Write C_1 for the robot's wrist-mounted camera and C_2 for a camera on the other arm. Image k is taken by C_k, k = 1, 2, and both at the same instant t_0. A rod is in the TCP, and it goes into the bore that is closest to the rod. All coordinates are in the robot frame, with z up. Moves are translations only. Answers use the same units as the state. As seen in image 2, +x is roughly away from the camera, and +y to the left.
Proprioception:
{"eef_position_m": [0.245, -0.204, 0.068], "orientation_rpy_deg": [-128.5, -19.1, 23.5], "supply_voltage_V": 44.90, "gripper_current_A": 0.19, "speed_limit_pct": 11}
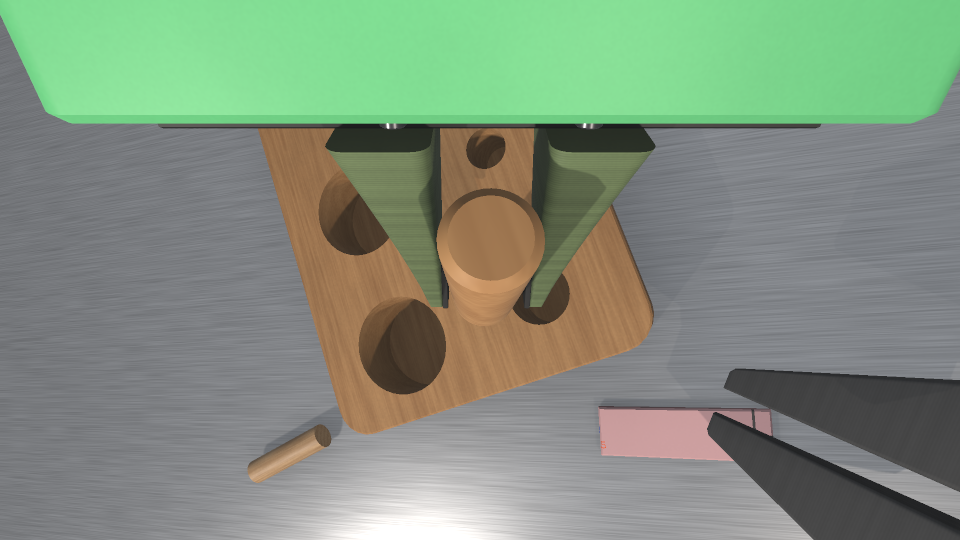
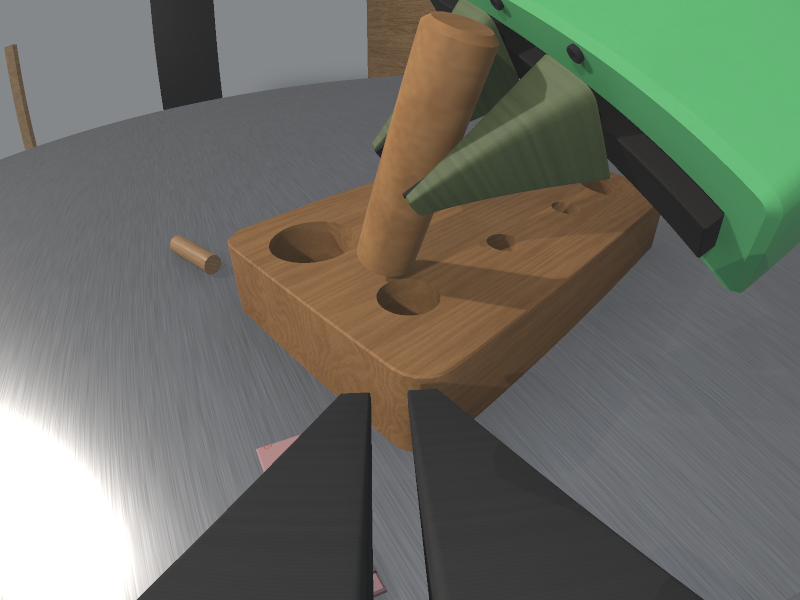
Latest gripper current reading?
0.19 A
